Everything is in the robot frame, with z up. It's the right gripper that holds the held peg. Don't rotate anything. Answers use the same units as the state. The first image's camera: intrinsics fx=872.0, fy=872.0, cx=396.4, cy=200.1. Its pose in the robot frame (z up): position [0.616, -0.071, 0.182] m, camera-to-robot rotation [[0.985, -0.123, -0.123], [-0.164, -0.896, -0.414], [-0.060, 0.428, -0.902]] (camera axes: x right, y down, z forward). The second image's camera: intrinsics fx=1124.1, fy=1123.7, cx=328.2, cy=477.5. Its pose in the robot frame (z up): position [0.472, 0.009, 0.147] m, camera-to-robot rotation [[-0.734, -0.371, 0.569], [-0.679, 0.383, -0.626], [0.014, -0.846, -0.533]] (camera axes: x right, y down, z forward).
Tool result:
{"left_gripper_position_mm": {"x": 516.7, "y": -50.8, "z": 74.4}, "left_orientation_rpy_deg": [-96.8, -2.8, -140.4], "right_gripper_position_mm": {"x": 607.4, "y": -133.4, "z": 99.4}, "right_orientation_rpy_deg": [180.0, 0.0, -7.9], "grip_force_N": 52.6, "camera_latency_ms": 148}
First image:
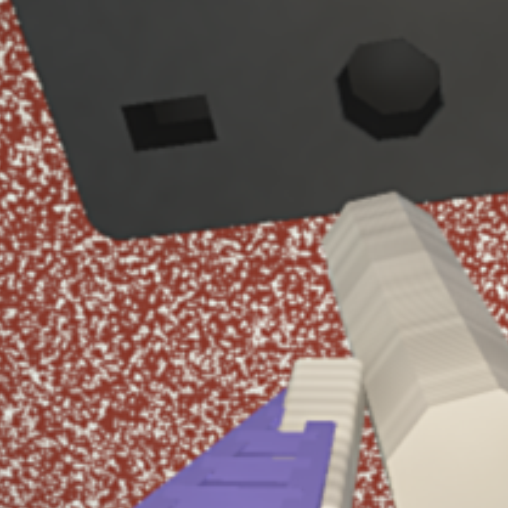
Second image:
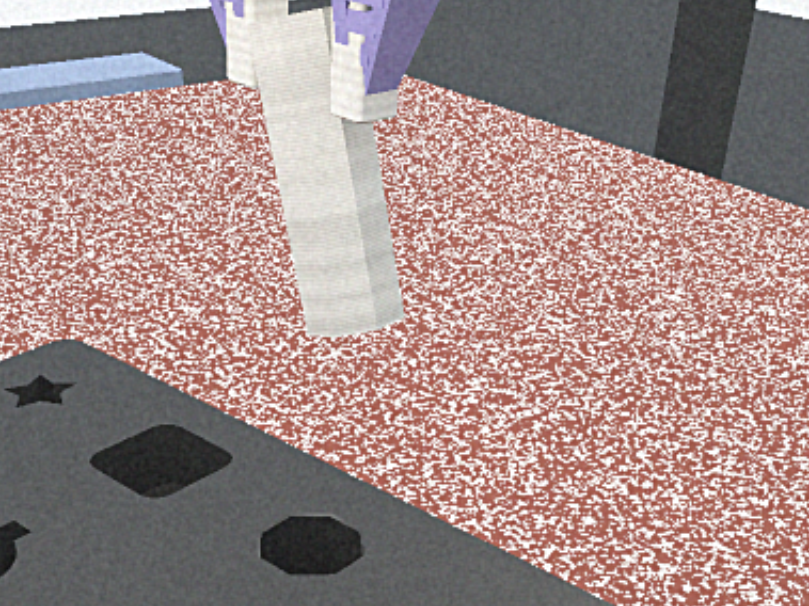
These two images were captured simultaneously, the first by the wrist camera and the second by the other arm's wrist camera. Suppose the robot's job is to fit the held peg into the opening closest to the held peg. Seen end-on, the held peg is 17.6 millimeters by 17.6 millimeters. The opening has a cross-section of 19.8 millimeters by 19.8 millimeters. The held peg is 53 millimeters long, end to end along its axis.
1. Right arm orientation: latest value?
[180.0, 0.0, -7.9]

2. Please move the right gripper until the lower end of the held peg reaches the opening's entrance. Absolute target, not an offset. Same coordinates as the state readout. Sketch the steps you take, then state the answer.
Now at {"x": 607.4, "y": -133.4, "z": 99.4}
Move by {"x": 0.3, "y": 11.1, "z": -43.9}
x: 607.4 + 0.3 = 607.7
y: -133.4 + 11.1 = -122.3
z: 99.4 - 43.9 = 55.5
Answer: {"x": 607.7, "y": -122.3, "z": 55.5}
